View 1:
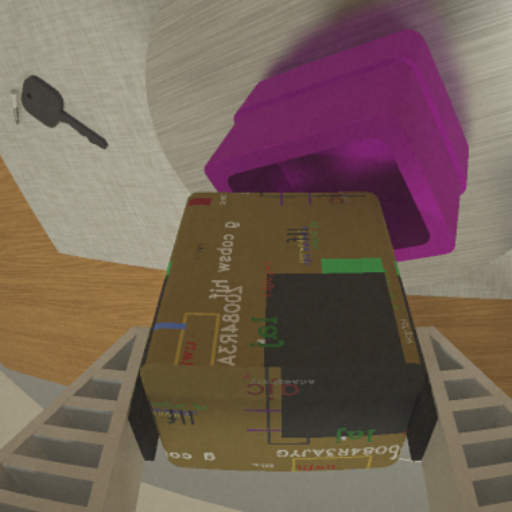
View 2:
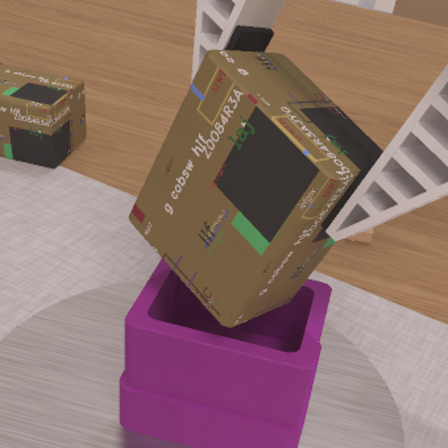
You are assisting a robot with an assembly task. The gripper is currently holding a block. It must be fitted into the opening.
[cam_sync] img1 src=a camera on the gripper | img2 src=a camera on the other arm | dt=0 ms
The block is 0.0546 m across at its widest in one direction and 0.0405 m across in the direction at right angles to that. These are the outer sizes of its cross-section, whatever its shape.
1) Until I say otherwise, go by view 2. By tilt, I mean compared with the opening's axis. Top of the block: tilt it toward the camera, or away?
Away

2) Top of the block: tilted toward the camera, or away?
Toward

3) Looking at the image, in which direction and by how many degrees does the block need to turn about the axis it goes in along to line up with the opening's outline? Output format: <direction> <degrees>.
counterclockwise 28

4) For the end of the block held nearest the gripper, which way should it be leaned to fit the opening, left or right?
left

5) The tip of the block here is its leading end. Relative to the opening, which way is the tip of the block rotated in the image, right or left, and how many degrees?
Left, 21 degrees

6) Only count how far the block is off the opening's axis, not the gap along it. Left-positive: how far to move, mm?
-10.2 mm

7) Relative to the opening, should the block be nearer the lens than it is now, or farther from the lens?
Nearer

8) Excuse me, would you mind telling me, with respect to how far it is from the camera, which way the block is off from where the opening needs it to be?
Too far from the camera
